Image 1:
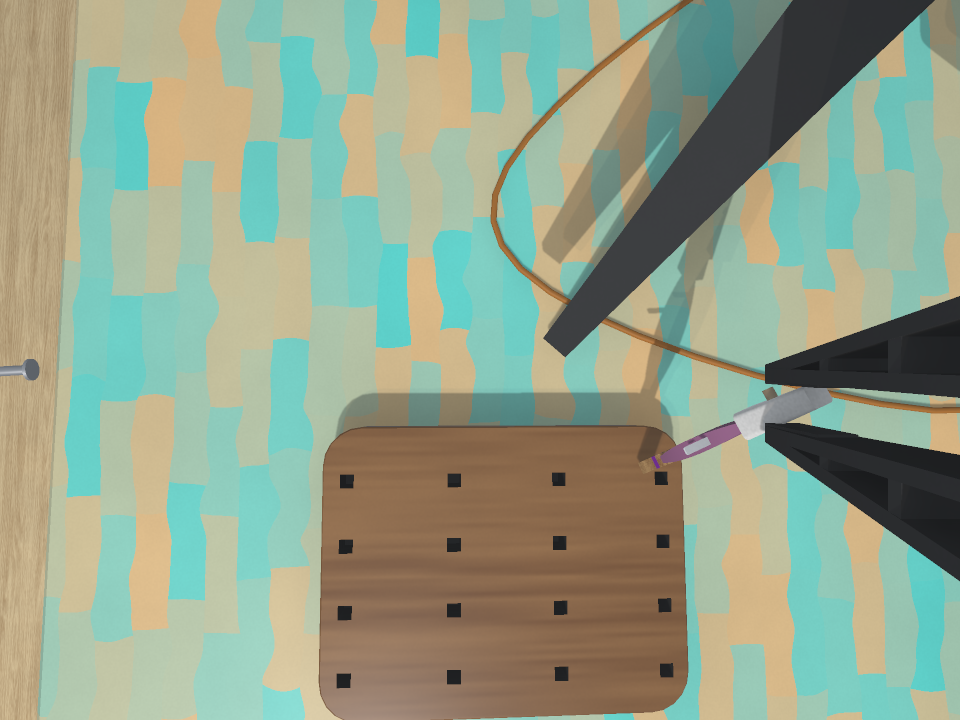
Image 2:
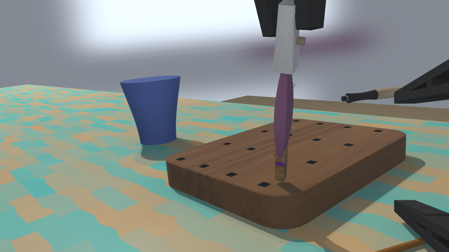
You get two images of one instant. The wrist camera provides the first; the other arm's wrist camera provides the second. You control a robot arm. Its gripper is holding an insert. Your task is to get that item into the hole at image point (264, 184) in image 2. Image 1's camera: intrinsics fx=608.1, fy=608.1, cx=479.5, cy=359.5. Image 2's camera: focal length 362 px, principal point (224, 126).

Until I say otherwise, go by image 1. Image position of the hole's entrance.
(661, 478)

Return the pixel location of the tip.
(644, 466)

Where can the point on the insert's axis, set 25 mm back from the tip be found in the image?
(690, 447)

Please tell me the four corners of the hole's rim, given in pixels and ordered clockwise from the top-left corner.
(654, 471), (667, 471), (667, 484), (654, 485)

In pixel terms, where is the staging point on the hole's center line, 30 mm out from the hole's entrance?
(700, 489)

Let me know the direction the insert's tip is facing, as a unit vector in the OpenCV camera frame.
[-0.28, 0.37, 0.88]

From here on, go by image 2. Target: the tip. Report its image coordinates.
(280, 178)

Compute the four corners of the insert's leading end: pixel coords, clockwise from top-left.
(277, 174), (286, 176), (283, 182), (274, 179)

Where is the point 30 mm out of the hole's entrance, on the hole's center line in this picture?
(259, 114)

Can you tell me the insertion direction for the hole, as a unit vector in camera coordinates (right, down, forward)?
[0.09, 0.97, 0.22]

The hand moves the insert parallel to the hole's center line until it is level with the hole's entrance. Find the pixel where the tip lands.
(280, 182)

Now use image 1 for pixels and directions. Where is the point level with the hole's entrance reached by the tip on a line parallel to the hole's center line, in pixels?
(642, 466)

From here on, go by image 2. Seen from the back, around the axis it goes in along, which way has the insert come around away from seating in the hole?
Counterclockwise

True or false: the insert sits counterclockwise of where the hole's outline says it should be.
True.

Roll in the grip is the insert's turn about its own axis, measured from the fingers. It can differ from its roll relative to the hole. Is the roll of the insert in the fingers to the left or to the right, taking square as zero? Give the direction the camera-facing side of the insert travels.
right

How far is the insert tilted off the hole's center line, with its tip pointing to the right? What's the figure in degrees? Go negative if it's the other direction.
-4

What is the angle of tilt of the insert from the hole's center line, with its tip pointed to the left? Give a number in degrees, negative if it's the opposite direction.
+4

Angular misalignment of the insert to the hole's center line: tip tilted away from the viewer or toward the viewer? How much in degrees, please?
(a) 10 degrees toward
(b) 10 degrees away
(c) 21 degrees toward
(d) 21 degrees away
d

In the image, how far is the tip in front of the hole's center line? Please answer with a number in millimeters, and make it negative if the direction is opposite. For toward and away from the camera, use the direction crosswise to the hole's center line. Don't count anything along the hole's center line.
-1.8

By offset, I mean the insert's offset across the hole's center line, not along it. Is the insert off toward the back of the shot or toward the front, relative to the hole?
Toward the back

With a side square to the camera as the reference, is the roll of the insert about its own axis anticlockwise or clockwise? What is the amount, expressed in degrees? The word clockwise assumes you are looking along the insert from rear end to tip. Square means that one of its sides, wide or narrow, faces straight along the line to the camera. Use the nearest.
Can't tell exactly from this view: probably between 37 degrees clockwise and 14 degrees anticlockwise. A closer look or another angle would help.

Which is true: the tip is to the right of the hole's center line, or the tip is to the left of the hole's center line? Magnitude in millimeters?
right, 7.0 mm

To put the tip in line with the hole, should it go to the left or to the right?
left

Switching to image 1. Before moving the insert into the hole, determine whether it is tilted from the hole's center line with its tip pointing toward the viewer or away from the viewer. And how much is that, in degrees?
toward, 8 degrees

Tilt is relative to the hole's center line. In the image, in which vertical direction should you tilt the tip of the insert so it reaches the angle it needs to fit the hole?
Up

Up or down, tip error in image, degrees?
Down 20°

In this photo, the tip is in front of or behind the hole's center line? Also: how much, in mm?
in front, 6.8 mm

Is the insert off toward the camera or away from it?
toward
